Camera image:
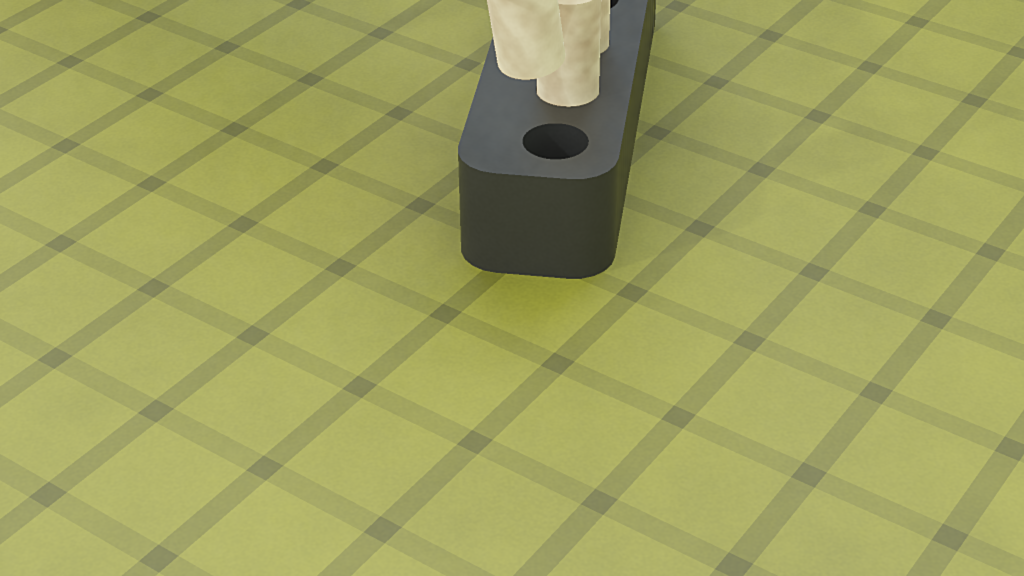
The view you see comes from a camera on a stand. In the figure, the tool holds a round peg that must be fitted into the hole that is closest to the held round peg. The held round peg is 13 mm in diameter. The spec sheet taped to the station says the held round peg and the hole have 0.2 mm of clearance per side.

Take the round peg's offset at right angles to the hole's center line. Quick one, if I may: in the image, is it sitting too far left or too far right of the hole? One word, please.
left
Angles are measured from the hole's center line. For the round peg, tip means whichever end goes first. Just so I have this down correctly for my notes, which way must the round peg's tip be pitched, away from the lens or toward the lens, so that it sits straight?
Toward
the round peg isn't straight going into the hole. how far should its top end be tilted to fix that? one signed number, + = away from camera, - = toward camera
+6°
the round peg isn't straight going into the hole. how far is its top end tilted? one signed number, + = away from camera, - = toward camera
-6°
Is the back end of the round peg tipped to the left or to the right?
left
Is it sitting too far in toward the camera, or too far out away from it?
Too far in toward the camera
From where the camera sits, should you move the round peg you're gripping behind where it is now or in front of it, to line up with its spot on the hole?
Behind
